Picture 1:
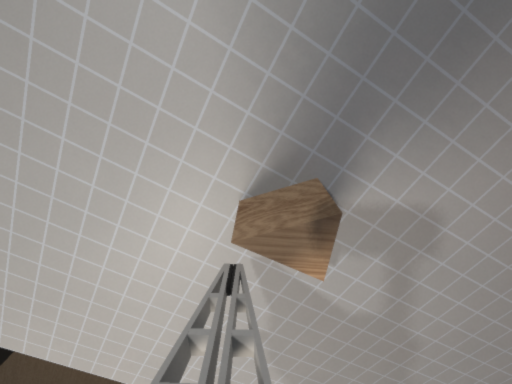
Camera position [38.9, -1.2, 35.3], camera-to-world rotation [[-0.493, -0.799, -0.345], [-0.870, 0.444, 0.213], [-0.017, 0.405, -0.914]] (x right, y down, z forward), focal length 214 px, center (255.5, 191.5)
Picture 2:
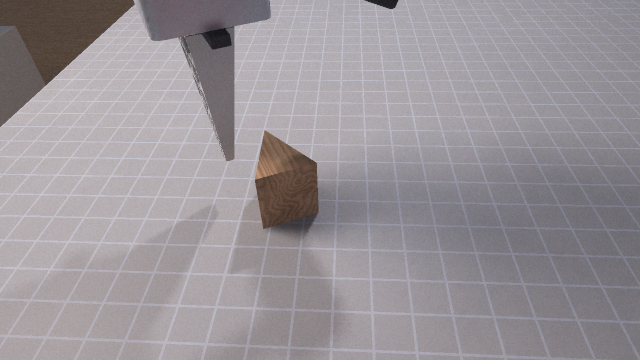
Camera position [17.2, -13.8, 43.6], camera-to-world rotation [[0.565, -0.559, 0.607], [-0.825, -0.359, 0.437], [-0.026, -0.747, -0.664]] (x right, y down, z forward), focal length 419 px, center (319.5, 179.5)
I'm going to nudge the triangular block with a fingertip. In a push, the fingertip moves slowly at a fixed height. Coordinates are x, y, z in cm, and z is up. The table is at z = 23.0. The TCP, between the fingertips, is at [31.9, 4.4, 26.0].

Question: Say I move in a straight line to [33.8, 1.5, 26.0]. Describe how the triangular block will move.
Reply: It slides, and turns clockwise by about 35° (seen from above).
